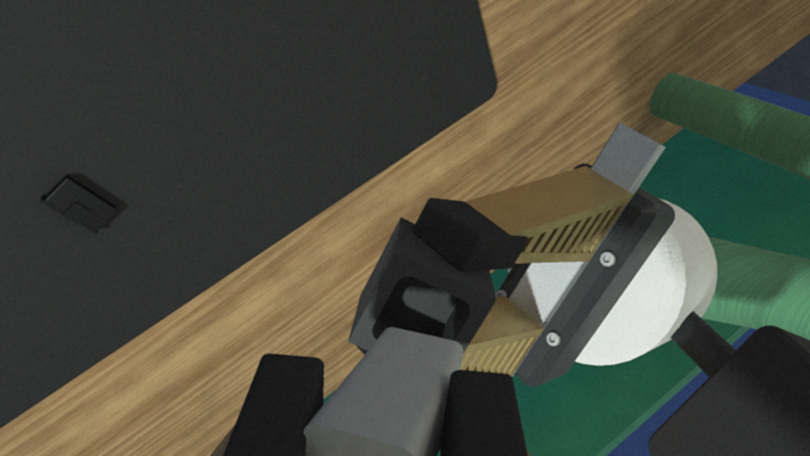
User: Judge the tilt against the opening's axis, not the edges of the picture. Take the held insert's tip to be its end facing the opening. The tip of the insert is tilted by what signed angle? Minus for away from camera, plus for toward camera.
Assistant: -6.4°

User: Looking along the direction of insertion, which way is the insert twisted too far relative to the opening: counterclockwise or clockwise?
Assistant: counterclockwise

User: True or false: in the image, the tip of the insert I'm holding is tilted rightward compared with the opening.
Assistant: True

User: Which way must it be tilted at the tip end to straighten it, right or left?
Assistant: left
